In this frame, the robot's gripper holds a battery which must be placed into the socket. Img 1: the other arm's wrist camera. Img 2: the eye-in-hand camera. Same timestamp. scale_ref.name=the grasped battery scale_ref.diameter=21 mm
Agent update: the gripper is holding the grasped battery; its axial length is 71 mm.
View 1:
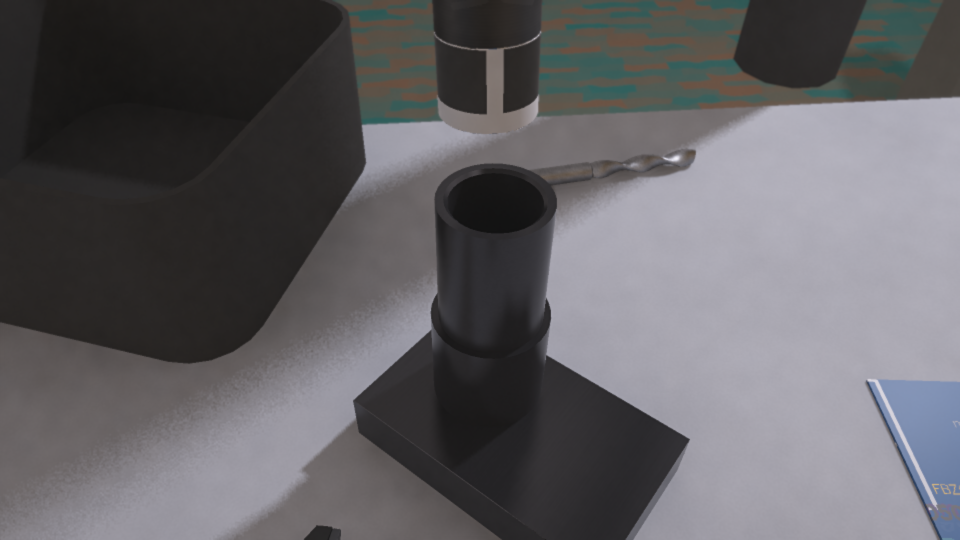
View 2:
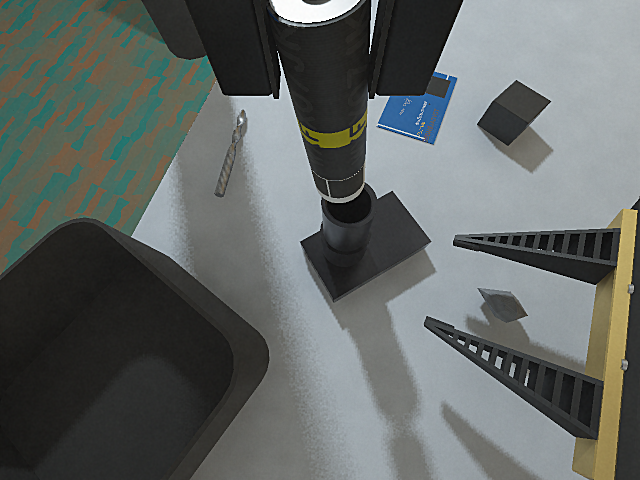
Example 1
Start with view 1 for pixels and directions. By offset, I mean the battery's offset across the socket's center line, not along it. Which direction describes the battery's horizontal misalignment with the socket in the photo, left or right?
Left

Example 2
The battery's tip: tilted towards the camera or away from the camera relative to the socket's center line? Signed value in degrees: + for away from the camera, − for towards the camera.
-5

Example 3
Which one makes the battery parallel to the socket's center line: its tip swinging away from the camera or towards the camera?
away

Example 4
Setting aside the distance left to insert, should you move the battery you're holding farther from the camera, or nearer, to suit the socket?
Nearer

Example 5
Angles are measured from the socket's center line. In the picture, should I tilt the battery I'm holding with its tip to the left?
Yes

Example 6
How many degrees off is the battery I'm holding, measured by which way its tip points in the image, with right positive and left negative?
2°
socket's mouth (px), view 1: (495, 199)
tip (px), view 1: (488, 111)
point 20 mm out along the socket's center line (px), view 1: (499, 122)
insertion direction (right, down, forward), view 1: [-0.02, 0.72, 0.69]
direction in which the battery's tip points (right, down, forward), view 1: [0.01, 0.77, 0.63]
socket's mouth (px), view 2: (349, 202)
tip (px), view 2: (339, 181)
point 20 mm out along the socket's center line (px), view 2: (351, 180)
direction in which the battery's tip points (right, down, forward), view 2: [0.12, 0.35, 0.93]
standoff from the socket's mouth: 20 mm
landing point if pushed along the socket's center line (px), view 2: (338, 202)
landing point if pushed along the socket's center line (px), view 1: (485, 186)
